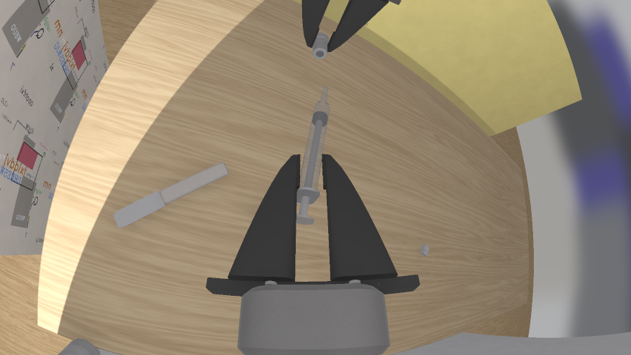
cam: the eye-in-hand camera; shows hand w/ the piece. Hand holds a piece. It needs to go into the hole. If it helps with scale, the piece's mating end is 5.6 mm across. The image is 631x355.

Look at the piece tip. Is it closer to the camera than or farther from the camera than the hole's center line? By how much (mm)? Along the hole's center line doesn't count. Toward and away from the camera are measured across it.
16.4 mm closer

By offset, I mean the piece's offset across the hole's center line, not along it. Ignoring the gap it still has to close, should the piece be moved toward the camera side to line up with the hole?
No

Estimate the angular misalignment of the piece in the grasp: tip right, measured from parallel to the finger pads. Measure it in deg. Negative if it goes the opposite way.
9

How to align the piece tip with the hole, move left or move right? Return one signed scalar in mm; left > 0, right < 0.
6.0

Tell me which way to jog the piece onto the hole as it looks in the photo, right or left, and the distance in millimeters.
Left, 6.0 millimeters

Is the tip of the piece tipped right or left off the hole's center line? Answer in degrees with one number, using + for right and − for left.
6

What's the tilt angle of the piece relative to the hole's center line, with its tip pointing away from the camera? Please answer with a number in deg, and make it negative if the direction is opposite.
2

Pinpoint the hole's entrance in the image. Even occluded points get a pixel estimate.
[319, 53]

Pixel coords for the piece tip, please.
[325, 87]

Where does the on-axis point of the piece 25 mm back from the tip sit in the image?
[321, 109]

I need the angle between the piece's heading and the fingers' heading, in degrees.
17

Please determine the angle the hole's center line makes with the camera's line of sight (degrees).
37

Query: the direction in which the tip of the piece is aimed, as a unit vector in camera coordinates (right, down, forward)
[0.15, -0.88, 0.46]

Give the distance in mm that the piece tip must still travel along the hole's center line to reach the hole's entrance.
67.4 mm

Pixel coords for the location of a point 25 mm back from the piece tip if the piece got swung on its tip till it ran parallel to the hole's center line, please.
[325, 110]

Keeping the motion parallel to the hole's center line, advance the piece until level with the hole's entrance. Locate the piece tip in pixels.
[326, 41]

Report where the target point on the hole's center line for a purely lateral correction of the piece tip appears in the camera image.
[318, 100]
